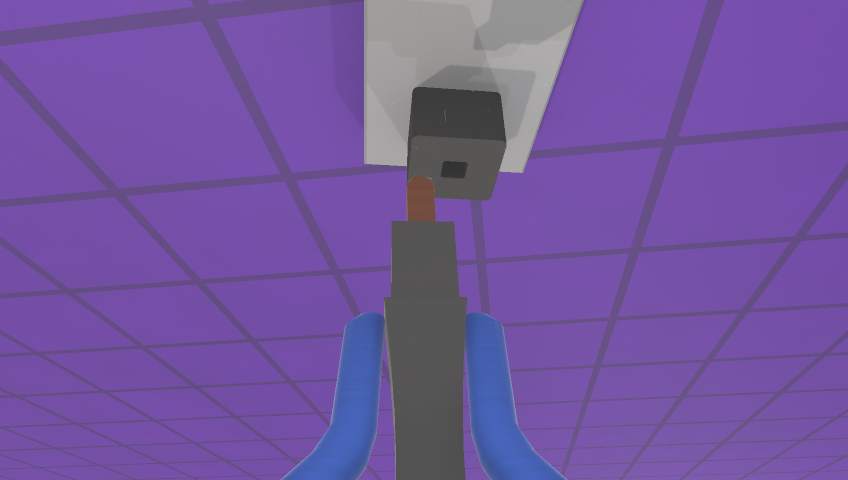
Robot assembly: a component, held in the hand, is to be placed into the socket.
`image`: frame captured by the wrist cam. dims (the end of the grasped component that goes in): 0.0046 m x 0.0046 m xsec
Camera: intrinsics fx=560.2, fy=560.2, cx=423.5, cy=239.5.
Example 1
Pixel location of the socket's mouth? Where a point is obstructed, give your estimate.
x=454, y=170

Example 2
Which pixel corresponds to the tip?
x=419, y=179

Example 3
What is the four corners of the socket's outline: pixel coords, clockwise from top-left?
x=443, y=161, x=467, y=162, x=464, y=178, x=440, y=177

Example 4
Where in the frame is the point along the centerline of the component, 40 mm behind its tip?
x=426, y=407

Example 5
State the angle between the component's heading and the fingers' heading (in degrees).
16.9 degrees

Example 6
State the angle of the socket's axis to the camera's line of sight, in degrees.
48.4 degrees

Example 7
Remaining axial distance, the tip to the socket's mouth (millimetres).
11 mm

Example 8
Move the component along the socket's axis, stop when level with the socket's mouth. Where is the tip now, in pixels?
x=419, y=134

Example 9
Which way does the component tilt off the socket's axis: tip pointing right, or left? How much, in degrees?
left, 1.5 degrees

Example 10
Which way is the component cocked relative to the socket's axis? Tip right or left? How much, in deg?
left, 1.5 degrees

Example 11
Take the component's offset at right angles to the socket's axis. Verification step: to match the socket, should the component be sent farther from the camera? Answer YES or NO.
YES

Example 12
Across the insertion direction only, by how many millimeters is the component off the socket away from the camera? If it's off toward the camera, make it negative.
-10 mm
